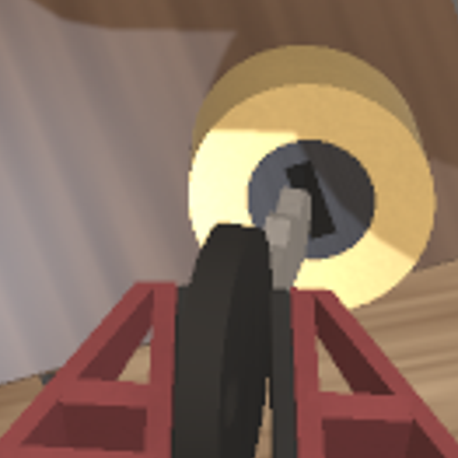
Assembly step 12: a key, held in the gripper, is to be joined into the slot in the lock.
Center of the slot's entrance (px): (310, 200)
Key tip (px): (299, 206)
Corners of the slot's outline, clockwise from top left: (284, 167), (310, 160), (336, 232), (310, 239)
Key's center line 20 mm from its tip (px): (259, 290)
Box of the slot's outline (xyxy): [284, 160, 336, 239]
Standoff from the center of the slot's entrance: 8 mm
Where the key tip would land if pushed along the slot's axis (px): (295, 170)
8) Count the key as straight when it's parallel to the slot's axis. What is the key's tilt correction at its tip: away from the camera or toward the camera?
The tip needs 8.1° toward the camera.
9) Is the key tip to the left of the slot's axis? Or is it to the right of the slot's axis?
Left
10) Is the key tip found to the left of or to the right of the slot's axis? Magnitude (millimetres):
1 mm left
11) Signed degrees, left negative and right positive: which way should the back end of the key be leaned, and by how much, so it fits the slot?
+12.2°
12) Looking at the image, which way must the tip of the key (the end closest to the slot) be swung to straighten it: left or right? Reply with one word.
left
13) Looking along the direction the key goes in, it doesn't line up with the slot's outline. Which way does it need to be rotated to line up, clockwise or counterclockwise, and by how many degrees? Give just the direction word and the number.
counterclockwise 19.4
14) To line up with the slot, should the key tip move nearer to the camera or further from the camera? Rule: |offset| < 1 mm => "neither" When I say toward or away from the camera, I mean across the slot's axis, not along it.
Further
